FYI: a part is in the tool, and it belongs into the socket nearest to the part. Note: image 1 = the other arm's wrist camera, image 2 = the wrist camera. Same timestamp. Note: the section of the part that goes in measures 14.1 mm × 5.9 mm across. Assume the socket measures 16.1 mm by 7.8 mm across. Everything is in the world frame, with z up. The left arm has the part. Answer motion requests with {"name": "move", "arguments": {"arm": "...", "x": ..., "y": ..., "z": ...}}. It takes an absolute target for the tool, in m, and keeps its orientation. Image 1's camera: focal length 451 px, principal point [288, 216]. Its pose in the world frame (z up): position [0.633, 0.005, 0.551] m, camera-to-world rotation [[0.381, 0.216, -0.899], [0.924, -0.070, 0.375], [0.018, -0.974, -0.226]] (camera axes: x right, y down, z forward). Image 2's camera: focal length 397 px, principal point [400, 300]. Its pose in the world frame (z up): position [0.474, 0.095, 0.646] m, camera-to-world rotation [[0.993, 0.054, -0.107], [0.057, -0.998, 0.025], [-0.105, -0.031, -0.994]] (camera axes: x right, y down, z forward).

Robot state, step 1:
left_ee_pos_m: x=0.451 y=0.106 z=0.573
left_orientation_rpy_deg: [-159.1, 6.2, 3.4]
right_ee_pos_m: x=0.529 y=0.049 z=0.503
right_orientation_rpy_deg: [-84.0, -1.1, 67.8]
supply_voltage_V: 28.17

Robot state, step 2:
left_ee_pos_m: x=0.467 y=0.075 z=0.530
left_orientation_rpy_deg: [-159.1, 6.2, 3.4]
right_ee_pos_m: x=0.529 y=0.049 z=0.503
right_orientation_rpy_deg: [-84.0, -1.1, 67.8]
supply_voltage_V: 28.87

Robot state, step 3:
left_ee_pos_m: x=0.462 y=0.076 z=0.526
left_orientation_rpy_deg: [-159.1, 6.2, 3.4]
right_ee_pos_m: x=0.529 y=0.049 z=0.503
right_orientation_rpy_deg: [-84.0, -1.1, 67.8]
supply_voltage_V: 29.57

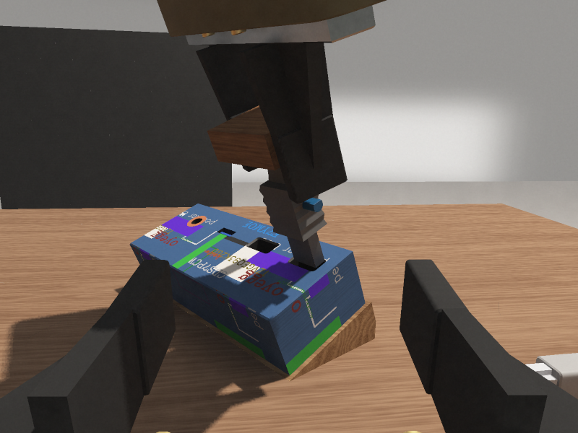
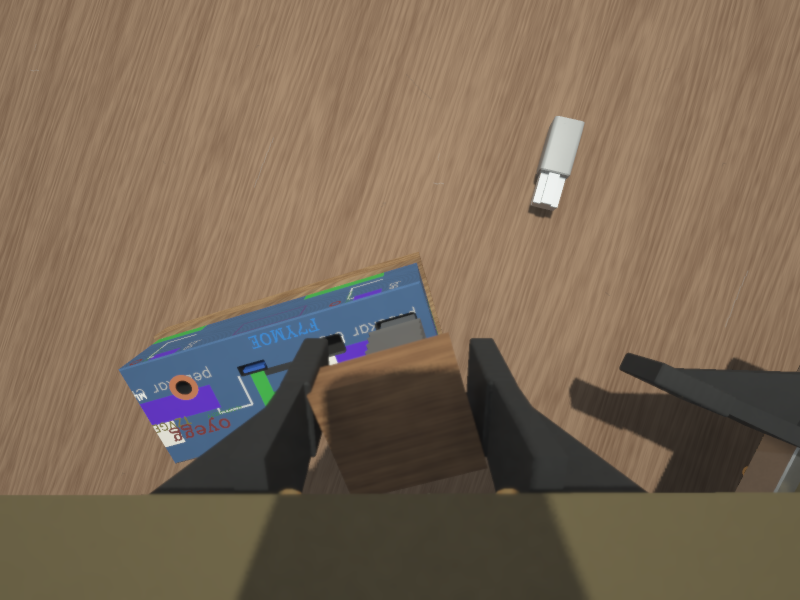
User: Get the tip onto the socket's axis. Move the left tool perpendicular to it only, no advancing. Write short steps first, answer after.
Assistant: Now at x=0.462 y=0.076 z=0.526
Move by x=-0.001 y=-0.001 z=0.000
x: 0.462 - 0.001 = 0.461
y: 0.076 - 0.001 = 0.075
z: 0.526 + 0.000 = 0.526
Answer: {"name": "move", "arguments": {"arm": "left", "x": 0.461, "y": 0.075, "z": 0.526}}
